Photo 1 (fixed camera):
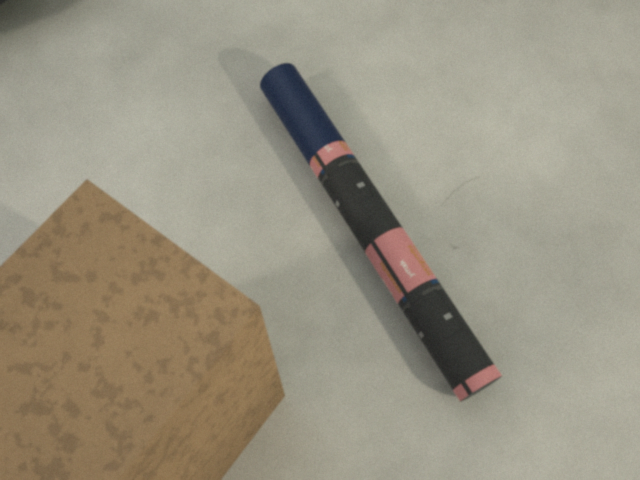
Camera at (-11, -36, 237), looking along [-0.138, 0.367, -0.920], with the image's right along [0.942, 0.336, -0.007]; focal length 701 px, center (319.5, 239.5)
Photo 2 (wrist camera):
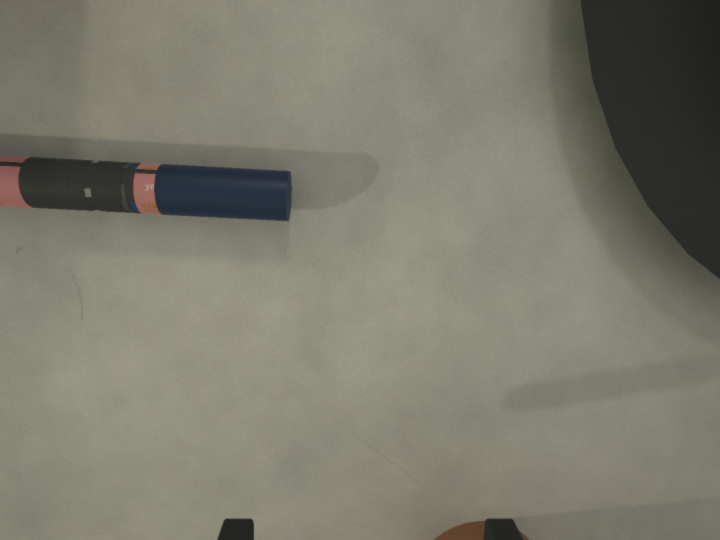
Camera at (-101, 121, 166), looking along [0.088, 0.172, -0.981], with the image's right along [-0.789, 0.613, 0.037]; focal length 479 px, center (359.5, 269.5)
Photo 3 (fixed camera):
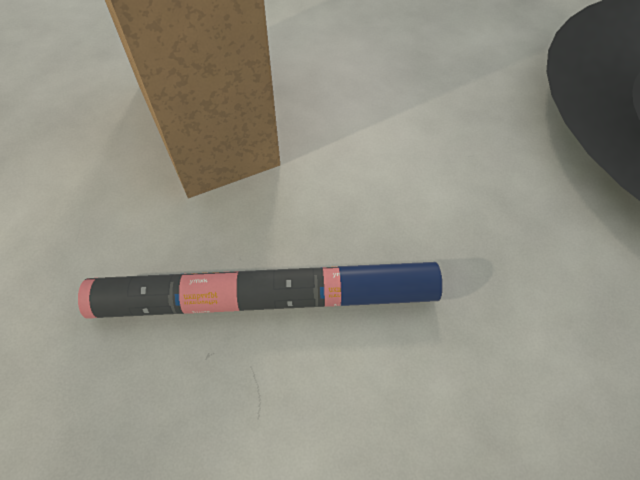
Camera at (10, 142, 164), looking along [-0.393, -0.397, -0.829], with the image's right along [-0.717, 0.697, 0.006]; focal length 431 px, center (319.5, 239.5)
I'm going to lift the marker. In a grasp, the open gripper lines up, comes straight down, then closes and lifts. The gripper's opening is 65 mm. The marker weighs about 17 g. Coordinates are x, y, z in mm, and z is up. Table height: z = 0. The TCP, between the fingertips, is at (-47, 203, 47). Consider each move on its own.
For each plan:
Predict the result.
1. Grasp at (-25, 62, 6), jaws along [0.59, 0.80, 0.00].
It's held firmly, and lifts cleanly.
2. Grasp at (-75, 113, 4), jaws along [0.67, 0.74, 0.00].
It's held firmly, and lifts cleanly.
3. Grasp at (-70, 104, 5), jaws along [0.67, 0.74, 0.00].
It's held firmly, and lifts cleanly.
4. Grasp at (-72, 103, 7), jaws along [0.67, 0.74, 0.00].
It's held firmly, and lifts cleanly.
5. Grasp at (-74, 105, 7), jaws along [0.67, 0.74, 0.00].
It's held firmly, and lifts cleanly.
